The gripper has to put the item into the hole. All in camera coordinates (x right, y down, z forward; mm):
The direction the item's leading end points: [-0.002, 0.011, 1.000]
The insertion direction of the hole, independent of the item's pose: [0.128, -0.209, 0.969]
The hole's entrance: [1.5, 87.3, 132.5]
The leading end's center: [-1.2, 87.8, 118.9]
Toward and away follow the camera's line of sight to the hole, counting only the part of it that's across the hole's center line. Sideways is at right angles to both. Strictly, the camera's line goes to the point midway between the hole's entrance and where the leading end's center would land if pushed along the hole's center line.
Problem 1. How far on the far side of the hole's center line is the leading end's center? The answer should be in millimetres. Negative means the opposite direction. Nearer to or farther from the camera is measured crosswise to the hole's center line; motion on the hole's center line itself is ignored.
-2.2
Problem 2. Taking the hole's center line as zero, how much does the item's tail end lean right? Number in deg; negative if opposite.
6
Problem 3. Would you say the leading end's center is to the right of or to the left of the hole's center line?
Left
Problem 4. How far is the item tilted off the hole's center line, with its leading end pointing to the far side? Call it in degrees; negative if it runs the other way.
14
